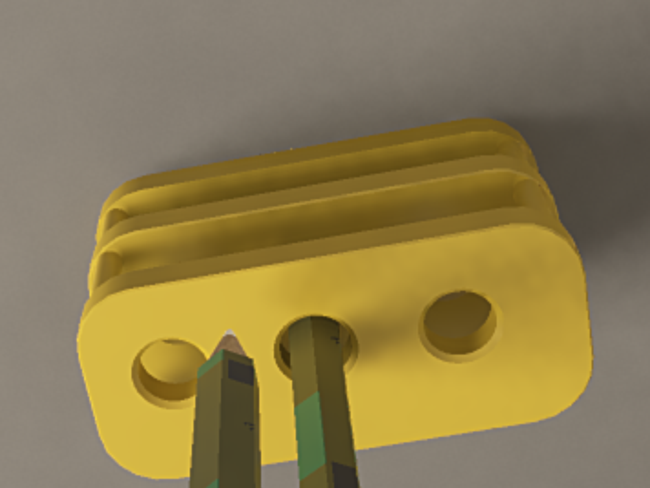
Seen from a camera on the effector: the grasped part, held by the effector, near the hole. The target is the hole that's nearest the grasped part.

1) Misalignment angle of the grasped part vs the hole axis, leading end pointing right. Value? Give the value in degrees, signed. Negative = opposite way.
1

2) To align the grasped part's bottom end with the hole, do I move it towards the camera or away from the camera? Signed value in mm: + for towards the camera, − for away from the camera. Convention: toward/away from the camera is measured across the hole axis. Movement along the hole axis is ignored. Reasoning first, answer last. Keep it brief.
Leading end at (229, 331), hole at (173, 373)
Gap along the axis ≈ 8.4 mm
Pushed straight in, it lands at (229, 308)
Its miss has a component of 67.2 px towards the camera
Scale that way ≈ 4.92 px/mm
Offset = 67.2 / 4.92 = 13.7 mm
Answer: -13.7

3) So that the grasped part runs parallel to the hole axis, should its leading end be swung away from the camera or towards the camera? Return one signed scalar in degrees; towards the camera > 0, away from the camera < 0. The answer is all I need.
8
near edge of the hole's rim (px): (174, 342)
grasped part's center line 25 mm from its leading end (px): (228, 390)
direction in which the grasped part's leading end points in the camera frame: [0.02, -0.30, 0.96]
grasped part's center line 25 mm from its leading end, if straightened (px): (229, 411)
